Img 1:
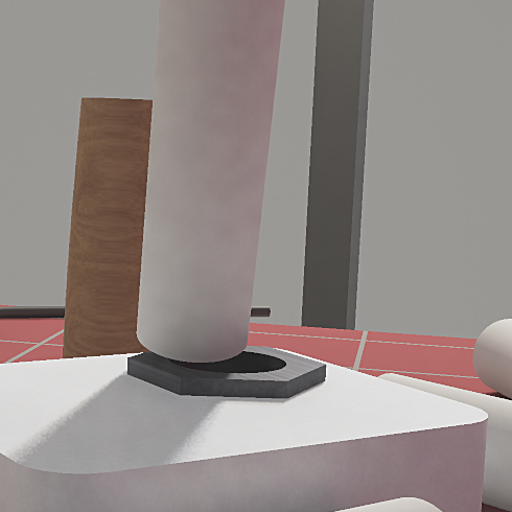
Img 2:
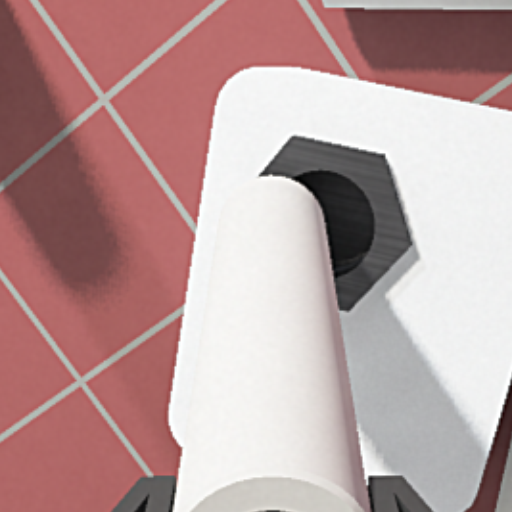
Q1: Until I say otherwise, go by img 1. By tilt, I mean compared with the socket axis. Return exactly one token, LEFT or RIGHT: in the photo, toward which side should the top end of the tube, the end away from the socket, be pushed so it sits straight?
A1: LEFT

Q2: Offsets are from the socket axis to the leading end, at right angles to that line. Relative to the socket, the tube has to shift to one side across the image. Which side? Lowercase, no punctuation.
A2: right

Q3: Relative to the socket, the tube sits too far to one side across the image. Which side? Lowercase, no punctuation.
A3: left

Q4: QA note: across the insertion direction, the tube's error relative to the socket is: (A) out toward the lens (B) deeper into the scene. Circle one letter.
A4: B

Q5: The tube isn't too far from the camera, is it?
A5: Yes, it is.

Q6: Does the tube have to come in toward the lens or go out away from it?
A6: in

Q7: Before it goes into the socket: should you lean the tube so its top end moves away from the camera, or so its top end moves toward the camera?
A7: away
